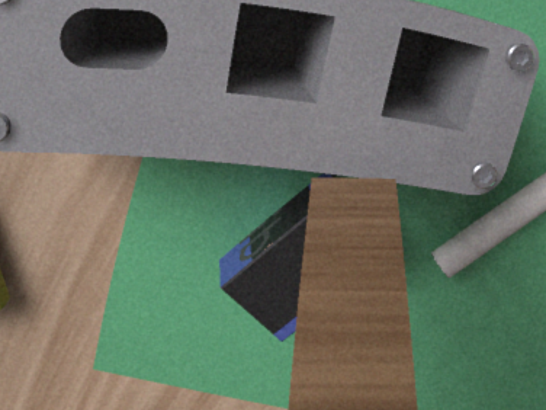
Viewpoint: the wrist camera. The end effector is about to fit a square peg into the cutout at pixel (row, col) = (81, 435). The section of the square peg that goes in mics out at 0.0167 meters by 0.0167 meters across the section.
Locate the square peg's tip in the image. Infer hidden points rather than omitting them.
(353, 211)
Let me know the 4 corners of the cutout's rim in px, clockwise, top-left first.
(402, 27), (489, 48), (465, 132), (380, 116)
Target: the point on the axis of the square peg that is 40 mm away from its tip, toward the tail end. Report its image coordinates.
(352, 347)
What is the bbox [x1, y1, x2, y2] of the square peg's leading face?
[314, 179, 392, 241]
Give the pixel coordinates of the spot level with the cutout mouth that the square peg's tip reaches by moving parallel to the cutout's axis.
(349, 203)
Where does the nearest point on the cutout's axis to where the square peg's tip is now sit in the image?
(442, 85)
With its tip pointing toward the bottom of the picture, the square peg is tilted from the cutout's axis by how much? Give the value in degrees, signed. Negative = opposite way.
-9
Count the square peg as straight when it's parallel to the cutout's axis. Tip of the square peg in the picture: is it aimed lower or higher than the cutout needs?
higher
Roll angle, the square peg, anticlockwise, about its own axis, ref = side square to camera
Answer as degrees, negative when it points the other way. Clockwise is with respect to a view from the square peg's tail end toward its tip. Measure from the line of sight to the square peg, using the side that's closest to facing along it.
0
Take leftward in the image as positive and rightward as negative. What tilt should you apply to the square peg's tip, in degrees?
11°
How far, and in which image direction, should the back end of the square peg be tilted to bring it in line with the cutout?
11° to the right
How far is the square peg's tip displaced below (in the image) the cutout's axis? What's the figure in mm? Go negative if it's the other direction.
26.4
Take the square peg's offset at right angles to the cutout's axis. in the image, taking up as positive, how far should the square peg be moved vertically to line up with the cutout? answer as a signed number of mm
+26.4 mm
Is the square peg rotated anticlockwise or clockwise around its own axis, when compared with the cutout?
anticlockwise
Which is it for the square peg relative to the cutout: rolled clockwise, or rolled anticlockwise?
anticlockwise
